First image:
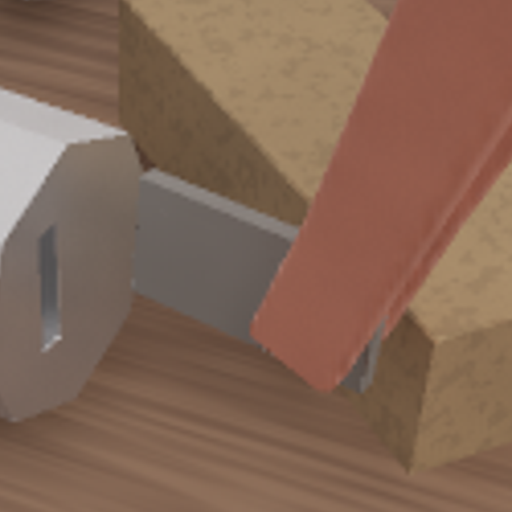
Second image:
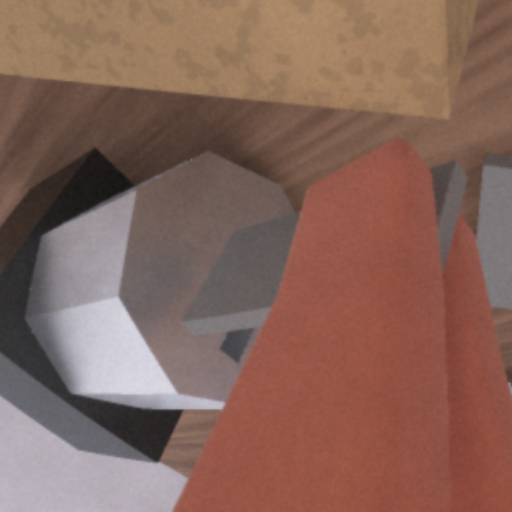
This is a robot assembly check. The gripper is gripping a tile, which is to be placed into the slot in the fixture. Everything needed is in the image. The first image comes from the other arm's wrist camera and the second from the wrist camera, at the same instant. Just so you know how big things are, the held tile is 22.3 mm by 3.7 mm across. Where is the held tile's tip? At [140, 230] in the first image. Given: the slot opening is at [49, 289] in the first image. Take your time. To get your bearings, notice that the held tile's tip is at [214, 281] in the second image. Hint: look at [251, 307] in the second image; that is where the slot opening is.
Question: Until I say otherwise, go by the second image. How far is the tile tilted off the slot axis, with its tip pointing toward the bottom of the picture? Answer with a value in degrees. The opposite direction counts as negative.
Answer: -0.6

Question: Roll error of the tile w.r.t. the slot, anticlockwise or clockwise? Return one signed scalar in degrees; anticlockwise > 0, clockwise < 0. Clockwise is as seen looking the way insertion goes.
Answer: -3.8

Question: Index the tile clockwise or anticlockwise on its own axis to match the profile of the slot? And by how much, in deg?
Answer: Anticlockwise, 3.8 deg

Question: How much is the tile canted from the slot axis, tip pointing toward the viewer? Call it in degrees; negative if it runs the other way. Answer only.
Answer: 2.7

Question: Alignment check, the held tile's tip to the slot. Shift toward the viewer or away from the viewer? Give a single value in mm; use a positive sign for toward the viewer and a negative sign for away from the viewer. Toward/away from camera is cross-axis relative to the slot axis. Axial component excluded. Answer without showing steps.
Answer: -15.2

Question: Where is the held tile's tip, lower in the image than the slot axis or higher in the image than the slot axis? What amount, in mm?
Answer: Higher, 6.4 mm

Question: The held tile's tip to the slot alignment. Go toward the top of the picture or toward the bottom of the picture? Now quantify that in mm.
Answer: Down, 6.4 mm
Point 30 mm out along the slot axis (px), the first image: [194, 346]
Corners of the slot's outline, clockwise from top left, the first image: [38, 238], [56, 223], [60, 336], [44, 351]
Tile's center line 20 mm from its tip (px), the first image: [236, 271]
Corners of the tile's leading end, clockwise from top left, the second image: [233, 231], [245, 244], [193, 335], [179, 322]
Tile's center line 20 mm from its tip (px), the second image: [295, 262]
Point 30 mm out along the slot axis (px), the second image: [363, 284]
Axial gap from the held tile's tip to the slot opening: 9.2 mm
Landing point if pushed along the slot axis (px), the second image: [185, 288]
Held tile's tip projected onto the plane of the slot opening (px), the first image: [97, 214]
